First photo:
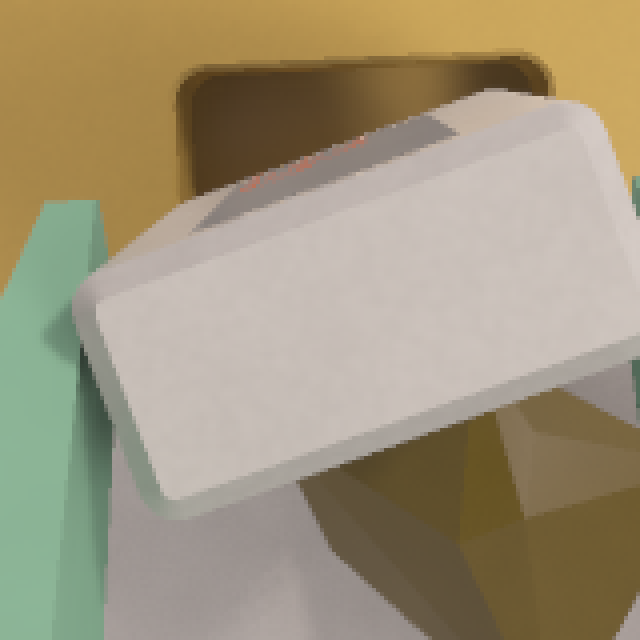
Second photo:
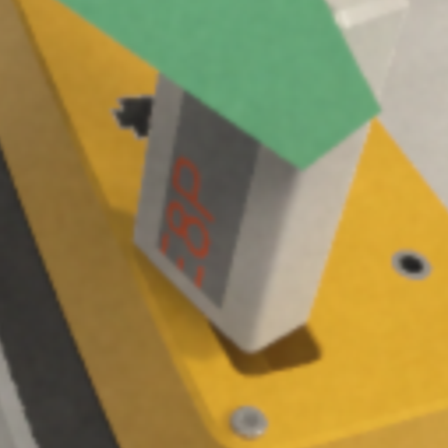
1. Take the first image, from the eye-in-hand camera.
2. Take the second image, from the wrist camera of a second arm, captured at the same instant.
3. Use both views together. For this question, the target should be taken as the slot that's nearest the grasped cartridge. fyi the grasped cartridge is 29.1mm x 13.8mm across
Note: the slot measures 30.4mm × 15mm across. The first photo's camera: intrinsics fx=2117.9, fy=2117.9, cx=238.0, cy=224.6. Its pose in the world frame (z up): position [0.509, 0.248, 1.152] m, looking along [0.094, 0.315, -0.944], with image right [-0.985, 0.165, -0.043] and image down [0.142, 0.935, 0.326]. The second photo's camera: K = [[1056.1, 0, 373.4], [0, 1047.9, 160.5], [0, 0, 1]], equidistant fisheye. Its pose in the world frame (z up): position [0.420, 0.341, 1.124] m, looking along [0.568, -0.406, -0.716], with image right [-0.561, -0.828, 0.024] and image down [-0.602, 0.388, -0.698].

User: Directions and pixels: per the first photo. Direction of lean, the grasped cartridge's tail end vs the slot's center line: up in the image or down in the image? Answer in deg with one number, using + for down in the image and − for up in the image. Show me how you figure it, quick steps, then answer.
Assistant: Tip at (363, 227)
50 mm back along its center line: (368, 295)
If it were straight, that would be at (365, 272)
The difference has a component of 22.9 px down in the image
At about 17.97 px/mm, that's 22.9 / 17.97 = 1.3 mm
Its tail end leans asin(1.3 / 50) = 1° that way, so its tip points up in the image
So: 1

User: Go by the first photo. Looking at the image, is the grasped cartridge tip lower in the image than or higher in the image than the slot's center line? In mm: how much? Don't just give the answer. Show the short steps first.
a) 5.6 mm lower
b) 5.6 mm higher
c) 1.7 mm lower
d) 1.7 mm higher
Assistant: Tip at (363, 227), slot at (363, 156)
Gap along the axis ≈ 4.7 mm
Pushed straight in, it lands at (363, 224)
Its miss has a component of 68.5 px down in the image
Scale that way ≈ 12.31 px/mm
Offset = 68.5 / 12.31 = 5.6 mm
So: a

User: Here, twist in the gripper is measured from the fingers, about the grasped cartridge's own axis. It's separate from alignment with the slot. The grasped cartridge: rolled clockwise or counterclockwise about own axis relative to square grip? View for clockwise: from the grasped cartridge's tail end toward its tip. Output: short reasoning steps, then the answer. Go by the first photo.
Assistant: Across its tip, its midline runs from (208, 284) to (521, 169)
Square in the fingers, that would run from (197, 234) to (531, 220)
So it's rolled about 18° counterclockwise
So: Counterclockwise

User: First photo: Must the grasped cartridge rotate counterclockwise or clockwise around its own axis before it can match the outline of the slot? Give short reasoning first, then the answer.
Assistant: Across its tip, its midline runs from (208, 284) to (521, 169)
Matched to the slot, that would run from (197, 234) to (531, 220)
So it's rolled about 18° counterclockwise
So: Clockwise

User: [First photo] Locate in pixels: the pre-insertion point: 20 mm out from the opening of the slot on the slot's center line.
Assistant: (363, 160)

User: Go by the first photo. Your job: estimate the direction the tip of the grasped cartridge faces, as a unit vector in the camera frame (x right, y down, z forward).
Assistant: [0.05, -0.07, 1.00]

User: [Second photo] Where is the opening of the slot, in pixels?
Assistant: (244, 297)

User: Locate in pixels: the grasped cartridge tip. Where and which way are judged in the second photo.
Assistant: (217, 282)

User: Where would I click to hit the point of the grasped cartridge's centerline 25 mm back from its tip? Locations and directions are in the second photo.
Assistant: (244, 162)

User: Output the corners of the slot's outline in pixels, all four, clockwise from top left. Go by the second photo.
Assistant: (168, 240), (248, 227), (326, 357), (240, 377)

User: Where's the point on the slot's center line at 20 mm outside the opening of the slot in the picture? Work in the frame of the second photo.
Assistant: (269, 207)

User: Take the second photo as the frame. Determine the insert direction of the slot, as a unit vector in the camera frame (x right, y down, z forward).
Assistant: [-0.27, 0.76, 0.59]

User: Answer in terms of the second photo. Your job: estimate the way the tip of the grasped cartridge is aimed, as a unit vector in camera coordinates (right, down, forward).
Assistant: [-0.25, 0.76, 0.61]

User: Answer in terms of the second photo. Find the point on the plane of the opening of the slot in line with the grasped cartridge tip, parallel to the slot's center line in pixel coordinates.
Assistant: (212, 302)

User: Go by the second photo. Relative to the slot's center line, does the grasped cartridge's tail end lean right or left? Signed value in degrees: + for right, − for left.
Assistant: -1

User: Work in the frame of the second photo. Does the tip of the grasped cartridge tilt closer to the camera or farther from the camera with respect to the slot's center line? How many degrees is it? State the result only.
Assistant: Farther, 1 degree
